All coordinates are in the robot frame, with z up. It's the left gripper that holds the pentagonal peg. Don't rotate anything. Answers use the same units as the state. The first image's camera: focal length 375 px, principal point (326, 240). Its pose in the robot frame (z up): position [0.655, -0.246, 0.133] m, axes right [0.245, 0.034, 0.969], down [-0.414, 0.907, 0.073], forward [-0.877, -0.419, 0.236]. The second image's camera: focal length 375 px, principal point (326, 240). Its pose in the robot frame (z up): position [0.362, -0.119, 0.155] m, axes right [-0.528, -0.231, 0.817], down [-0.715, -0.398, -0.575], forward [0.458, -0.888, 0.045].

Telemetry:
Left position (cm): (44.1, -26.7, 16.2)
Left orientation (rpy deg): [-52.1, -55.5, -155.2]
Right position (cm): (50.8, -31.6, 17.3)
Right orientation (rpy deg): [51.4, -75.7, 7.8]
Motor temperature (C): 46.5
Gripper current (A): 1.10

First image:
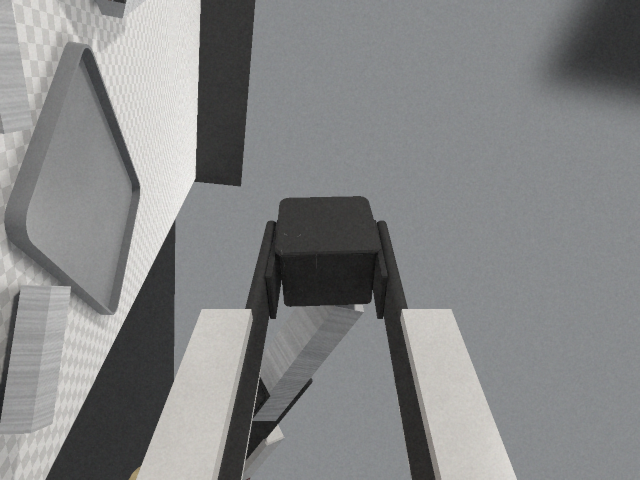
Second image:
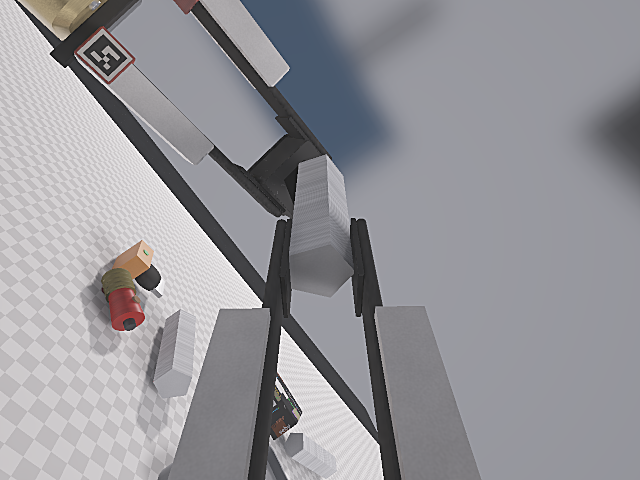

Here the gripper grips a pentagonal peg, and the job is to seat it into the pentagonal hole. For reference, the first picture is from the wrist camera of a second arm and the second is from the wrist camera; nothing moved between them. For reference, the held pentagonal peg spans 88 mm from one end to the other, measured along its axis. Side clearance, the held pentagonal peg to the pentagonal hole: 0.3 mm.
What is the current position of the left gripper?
(44.1, -26.7, 16.2)
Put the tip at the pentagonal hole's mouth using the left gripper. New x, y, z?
(44.6, -27.3, 15.3)
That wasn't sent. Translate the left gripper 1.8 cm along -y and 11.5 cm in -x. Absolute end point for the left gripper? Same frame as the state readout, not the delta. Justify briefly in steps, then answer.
Now at (44.1, -26.7, 16.2)
Move by (-11.5, -1.8, 0.0)
x: 44.1 - 11.5 = 32.6
y: -26.7 - 1.8 = -28.5
z: 16.2 + 0.0 = 16.2
So: (32.6, -28.5, 16.2)
